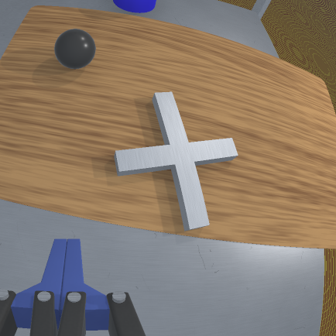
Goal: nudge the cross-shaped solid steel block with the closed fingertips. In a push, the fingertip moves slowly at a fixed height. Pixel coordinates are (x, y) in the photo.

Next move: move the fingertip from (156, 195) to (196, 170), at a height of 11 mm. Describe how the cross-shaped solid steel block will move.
It slides, and turns counterclockwise by about 20° (seen from above).
